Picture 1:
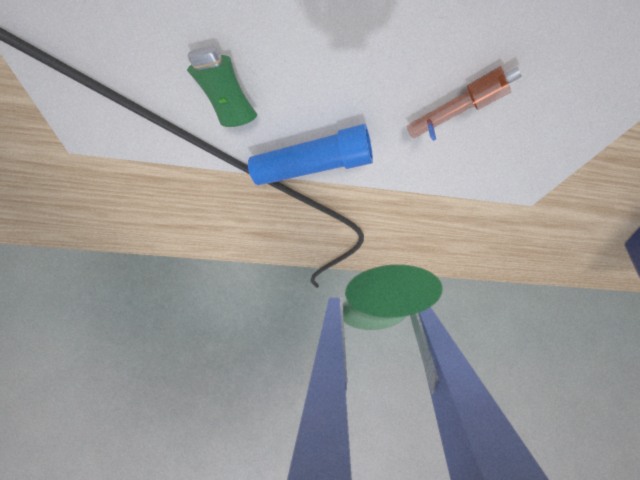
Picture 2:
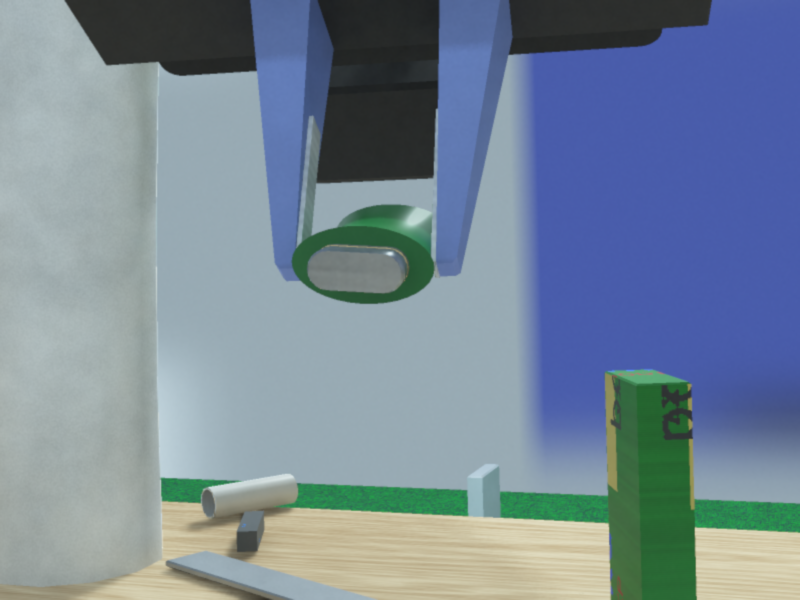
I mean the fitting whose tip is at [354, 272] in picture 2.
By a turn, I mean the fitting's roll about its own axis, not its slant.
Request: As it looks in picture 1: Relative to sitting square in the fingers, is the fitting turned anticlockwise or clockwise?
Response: Anticlockwise

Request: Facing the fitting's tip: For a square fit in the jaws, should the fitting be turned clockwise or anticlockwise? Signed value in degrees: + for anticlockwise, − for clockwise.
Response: 5

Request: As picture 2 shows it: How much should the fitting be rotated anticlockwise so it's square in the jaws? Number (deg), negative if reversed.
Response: 5

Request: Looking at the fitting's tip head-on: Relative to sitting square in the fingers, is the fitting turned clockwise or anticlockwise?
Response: Clockwise

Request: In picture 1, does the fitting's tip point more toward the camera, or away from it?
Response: Away
